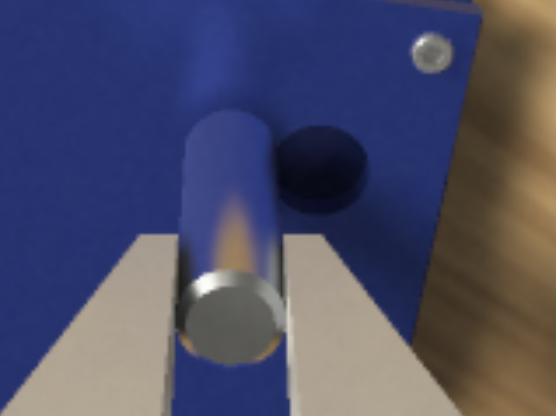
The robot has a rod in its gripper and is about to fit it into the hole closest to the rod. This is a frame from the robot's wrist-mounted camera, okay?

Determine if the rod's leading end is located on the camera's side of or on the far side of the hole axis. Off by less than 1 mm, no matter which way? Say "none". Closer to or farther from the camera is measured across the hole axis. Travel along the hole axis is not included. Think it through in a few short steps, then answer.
Tip at (230, 147), hole at (319, 170)
Gap along the axis ≈ 1.2 mm
Pushed straight in, it lands at (230, 143)
Its miss has a component of 32.0 px towards the camera
Scale that way ≈ 7.18 px/mm
Offset = 32.0 / 7.18 = 4.5 mm
Answer: camera's side
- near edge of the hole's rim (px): (317, 125)
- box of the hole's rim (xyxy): [269, 125, 369, 215]
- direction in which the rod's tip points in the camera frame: [0.00, -0.29, 0.96]
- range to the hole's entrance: 21.0 cm
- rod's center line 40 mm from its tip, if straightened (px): (230, 322)
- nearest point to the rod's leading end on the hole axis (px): (319, 175)
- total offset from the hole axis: 11.9 mm
